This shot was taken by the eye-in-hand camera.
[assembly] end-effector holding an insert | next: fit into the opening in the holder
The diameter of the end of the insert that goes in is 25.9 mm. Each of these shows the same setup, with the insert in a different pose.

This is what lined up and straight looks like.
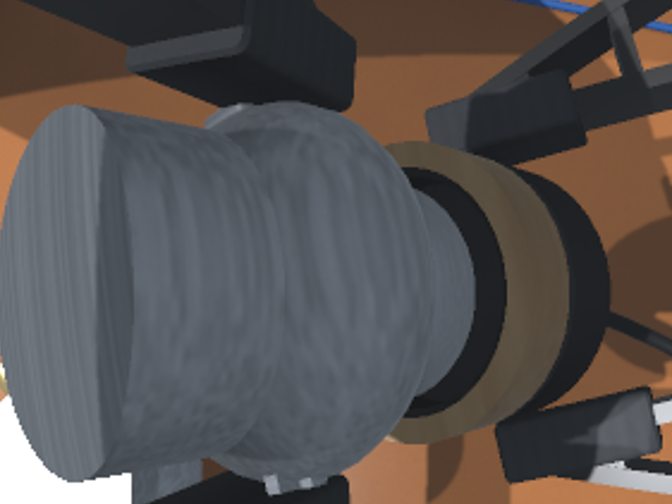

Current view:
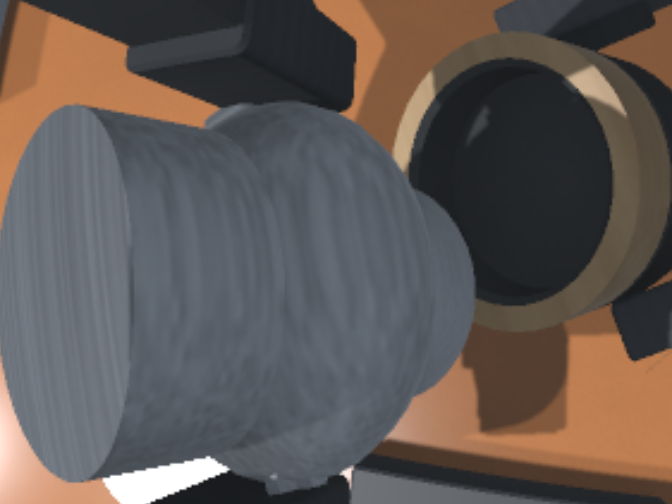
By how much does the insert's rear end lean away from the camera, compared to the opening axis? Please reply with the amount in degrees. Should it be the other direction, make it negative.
-5.6
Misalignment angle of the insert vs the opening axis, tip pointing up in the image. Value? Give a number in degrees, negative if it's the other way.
-8.4
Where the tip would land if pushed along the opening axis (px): (448, 279)

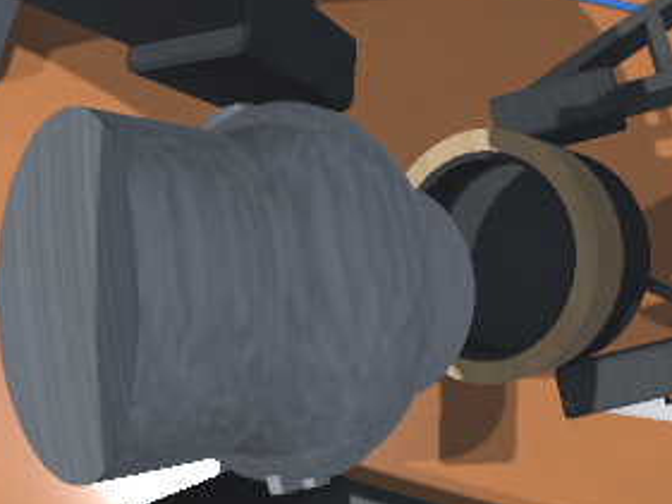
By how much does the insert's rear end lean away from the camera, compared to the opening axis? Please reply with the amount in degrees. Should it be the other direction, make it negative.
-0.1
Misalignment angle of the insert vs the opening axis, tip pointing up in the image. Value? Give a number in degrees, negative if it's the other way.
-1.8
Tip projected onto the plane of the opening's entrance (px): (478, 285)

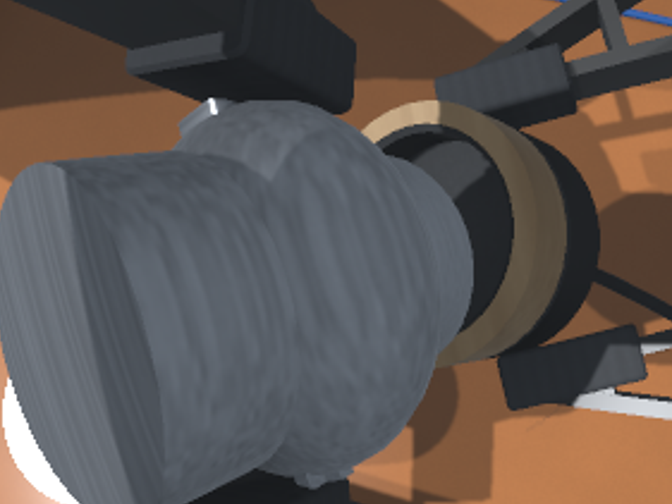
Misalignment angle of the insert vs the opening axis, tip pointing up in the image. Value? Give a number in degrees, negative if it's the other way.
11.2
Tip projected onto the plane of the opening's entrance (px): (439, 264)
